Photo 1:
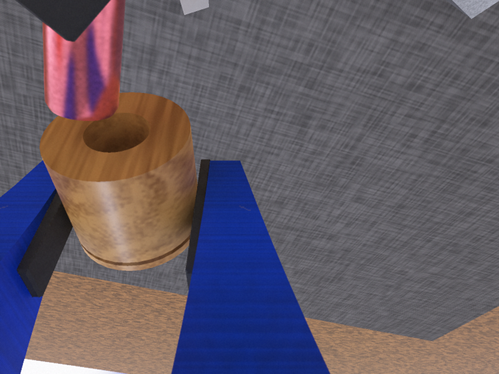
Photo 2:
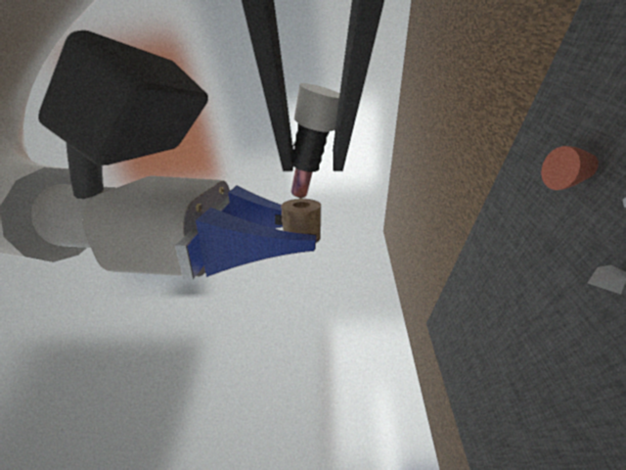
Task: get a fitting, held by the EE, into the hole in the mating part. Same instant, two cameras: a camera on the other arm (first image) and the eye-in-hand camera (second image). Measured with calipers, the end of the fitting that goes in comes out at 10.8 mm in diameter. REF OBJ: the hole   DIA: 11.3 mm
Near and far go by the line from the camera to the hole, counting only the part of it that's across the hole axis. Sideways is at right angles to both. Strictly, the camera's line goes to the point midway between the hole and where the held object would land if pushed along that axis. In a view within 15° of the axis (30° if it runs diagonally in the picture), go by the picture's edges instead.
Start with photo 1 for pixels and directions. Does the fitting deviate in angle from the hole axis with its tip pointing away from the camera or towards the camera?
towards
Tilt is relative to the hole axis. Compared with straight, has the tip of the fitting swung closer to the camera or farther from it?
closer
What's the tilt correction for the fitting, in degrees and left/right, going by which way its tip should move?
17° right
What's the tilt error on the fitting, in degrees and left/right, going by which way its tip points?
17° left
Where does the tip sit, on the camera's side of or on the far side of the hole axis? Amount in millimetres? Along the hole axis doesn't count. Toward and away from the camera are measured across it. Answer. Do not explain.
camera's side, 0.1 mm
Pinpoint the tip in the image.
(82, 108)
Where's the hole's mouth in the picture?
(117, 131)
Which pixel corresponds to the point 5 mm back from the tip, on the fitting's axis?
(83, 77)
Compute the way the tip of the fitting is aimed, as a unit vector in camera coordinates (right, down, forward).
[-0.21, 0.84, 0.49]
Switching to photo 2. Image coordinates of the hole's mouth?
(301, 204)
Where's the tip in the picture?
(298, 193)
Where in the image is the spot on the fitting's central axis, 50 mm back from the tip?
(318, 108)
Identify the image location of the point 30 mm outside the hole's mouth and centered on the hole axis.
(300, 154)
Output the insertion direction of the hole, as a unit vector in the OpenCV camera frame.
[0.00, 0.89, 0.46]
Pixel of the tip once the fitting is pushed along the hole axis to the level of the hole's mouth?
(299, 202)
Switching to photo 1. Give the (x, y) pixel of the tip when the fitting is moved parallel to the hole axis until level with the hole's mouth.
(92, 137)
